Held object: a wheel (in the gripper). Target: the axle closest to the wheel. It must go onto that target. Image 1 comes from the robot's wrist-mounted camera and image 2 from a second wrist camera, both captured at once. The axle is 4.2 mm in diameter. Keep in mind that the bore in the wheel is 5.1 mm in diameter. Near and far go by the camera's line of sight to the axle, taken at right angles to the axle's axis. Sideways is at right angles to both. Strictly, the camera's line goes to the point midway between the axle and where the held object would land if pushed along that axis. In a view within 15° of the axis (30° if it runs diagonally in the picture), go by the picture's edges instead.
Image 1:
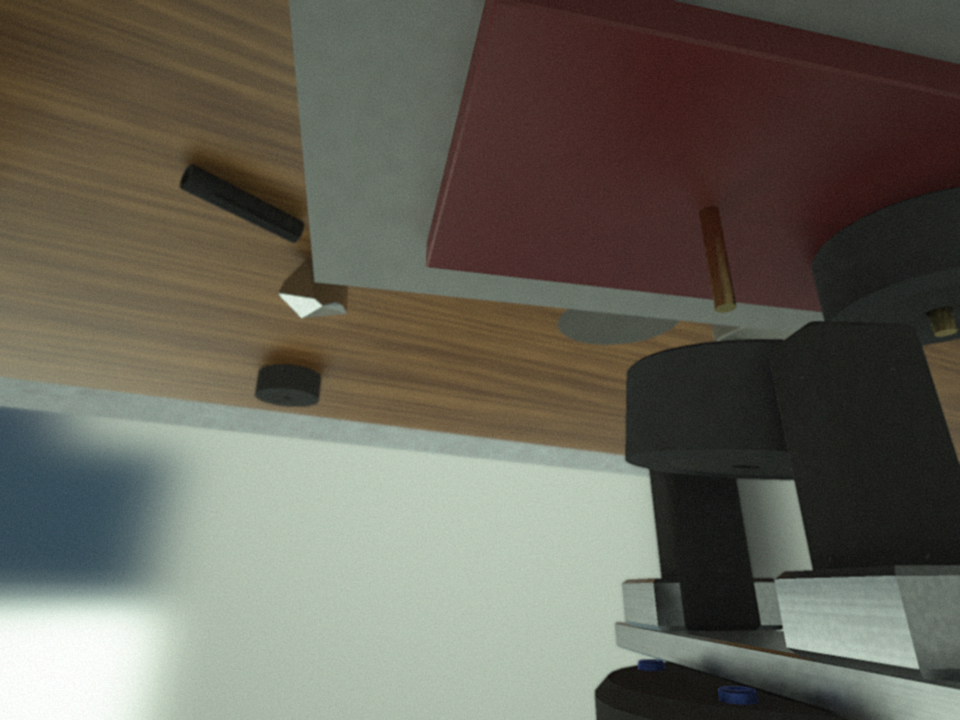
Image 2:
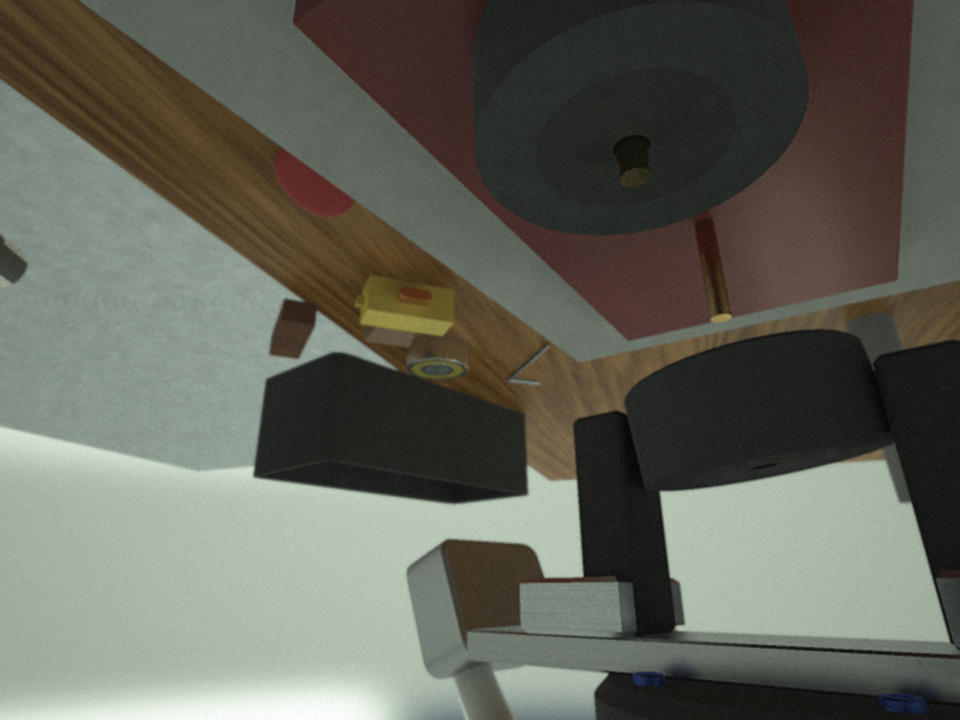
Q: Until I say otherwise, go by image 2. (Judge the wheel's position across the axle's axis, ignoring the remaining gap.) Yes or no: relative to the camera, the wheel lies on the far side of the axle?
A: No
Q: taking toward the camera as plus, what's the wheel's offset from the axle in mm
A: +2.0 mm
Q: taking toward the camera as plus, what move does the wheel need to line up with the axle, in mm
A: -2.0 mm
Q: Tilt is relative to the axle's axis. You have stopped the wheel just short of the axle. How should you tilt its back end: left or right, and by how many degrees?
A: Left, 7°
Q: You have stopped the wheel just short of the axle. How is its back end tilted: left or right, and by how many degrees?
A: Right, 7°
